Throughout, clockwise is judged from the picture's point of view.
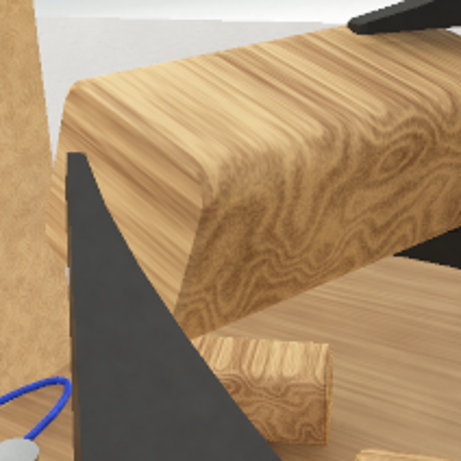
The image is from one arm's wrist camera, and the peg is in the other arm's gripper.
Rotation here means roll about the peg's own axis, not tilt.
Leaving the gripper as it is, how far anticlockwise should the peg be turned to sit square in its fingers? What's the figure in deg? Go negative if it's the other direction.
20
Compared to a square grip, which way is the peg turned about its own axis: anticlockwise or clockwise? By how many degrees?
clockwise, 20°
